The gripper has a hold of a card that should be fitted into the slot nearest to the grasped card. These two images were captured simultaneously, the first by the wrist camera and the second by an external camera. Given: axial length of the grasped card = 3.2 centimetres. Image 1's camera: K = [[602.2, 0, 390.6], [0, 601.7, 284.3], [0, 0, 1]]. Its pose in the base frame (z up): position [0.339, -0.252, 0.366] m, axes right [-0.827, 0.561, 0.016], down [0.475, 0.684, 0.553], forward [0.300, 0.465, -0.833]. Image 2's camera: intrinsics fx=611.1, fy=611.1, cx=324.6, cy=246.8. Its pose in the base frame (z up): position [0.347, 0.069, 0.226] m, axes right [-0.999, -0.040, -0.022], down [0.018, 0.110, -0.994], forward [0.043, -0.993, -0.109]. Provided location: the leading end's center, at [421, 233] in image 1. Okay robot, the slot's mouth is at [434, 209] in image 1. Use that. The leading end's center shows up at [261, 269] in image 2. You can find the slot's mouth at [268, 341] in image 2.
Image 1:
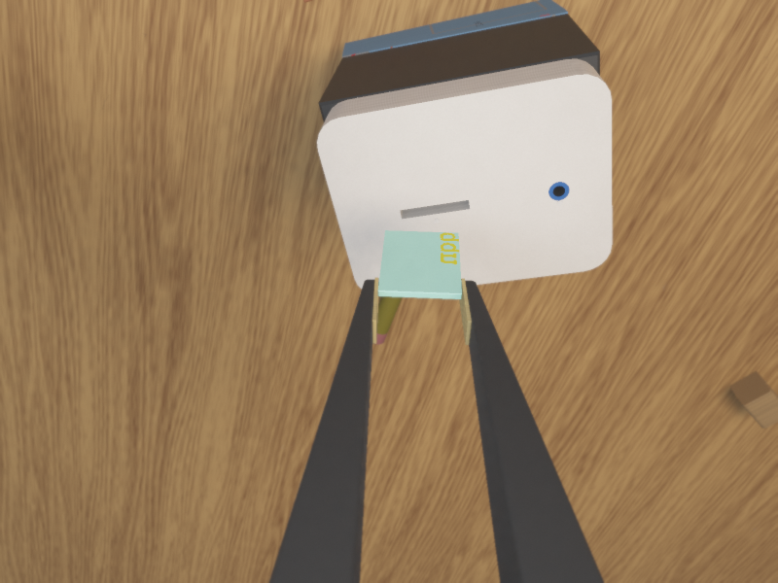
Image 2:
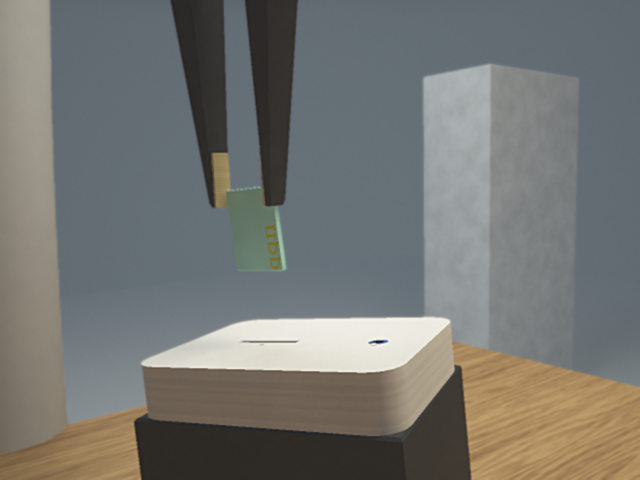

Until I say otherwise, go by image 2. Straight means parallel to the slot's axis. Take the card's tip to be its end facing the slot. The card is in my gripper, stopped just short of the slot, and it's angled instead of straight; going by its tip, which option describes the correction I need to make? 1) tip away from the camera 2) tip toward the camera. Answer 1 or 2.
2
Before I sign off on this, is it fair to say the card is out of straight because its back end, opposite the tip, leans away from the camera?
No
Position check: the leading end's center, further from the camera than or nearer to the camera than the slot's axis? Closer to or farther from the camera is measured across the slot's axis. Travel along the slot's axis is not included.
Further
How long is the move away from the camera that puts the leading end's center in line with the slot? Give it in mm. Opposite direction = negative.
-6.5
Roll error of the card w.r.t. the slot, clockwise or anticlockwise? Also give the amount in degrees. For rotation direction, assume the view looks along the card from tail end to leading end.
Clockwise, 12 degrees
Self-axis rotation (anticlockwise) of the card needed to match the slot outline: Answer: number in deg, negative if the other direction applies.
12
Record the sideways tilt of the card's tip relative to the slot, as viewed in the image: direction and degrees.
Right, 2°
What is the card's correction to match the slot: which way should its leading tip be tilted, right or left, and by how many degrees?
Left, 2 degrees
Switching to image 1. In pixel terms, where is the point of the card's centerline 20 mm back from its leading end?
[420, 270]
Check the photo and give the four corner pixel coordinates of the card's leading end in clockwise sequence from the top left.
[385, 230], [458, 232], [458, 237], [385, 235]
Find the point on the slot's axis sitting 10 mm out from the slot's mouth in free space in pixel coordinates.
[434, 222]
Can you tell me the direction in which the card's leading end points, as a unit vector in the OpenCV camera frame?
[0.06, -0.62, 0.79]
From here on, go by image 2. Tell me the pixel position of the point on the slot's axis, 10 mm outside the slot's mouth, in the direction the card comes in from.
[265, 315]
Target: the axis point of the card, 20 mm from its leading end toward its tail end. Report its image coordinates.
[254, 219]
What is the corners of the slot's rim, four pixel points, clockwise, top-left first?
[237, 342], [242, 340], [300, 340], [295, 342]
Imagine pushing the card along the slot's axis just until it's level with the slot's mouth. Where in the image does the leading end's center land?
[268, 338]
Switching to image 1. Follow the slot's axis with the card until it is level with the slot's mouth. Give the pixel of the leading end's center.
[423, 197]
